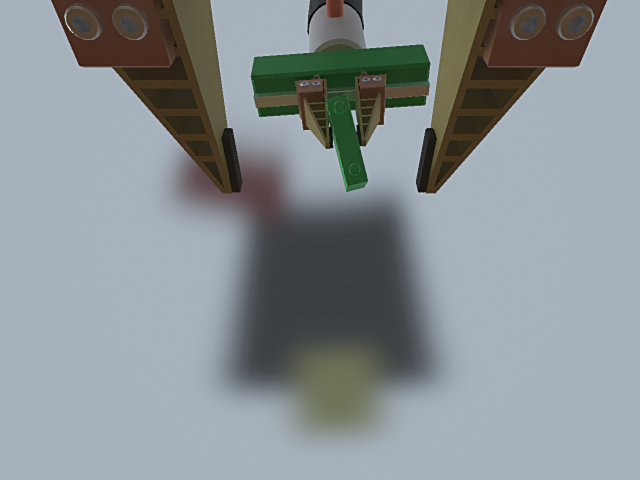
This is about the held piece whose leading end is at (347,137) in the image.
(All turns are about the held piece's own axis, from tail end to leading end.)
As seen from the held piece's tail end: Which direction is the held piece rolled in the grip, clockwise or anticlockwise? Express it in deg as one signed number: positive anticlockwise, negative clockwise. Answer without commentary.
-10
